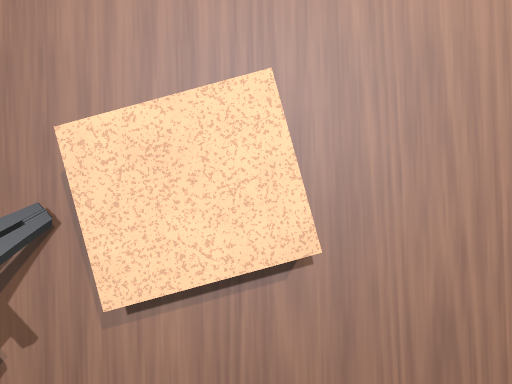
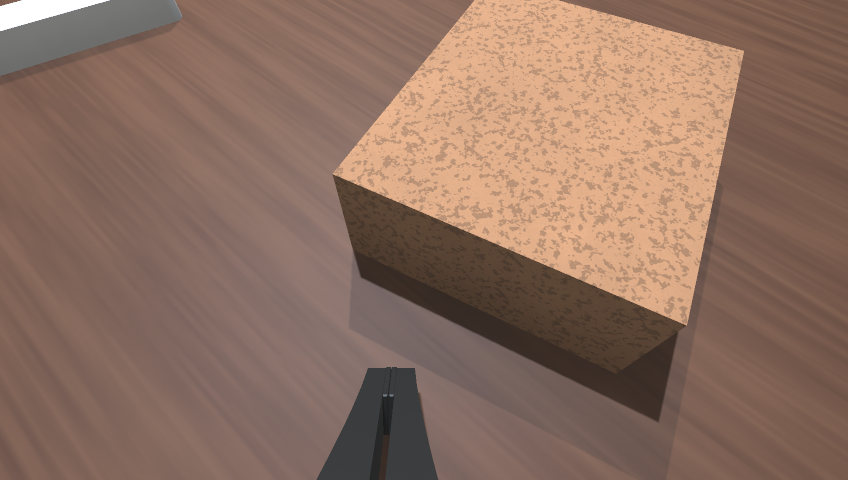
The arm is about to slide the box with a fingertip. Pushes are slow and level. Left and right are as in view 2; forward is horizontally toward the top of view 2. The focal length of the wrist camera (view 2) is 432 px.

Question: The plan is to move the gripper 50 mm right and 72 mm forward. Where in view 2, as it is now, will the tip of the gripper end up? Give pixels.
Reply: (516, 210)

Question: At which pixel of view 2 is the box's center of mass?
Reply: (544, 152)

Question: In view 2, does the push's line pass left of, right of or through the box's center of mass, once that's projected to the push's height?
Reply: Through it

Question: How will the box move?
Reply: It slides along with almost no turn.

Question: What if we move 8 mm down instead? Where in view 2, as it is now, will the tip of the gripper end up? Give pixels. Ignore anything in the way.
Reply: (393, 391)

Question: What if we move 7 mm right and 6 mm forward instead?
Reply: (414, 368)

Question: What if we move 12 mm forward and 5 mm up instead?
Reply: (392, 346)

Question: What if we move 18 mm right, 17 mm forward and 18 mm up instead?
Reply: (446, 317)
